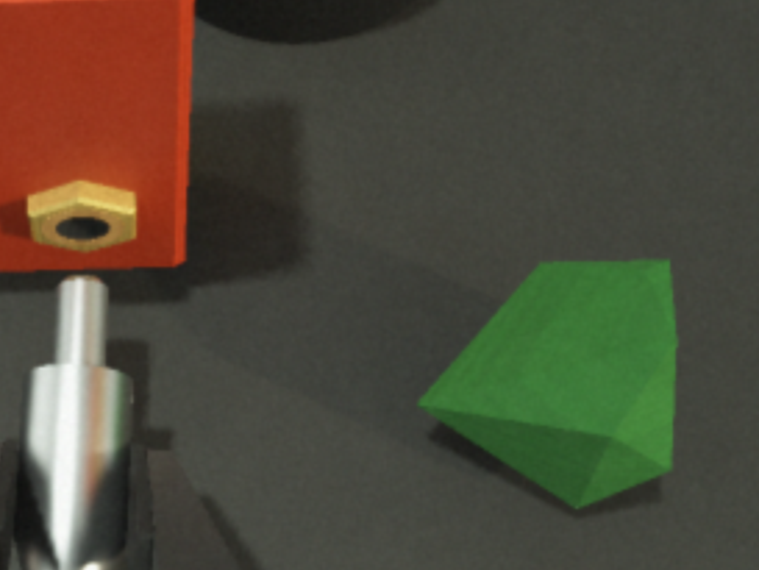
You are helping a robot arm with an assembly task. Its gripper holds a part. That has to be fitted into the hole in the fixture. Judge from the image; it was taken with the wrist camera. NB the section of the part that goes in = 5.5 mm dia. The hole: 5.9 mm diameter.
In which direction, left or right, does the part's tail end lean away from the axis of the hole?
Left
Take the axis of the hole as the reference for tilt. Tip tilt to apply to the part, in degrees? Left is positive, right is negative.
+3°
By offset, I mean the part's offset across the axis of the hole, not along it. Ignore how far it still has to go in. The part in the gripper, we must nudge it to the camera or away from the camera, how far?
To the camera, 3.7 mm.
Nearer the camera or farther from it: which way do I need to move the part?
Nearer the camera.
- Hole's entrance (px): (82, 228)
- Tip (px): (83, 281)
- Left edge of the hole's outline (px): (55, 228)
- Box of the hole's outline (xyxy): [55, 216, 110, 240]
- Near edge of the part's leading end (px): (83, 275)
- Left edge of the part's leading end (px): (65, 280)
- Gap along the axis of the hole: 4.4 mm
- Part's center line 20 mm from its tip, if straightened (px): (83, 460)
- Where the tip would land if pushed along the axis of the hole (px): (83, 243)
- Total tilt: 5°
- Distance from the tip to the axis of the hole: 3.7 mm
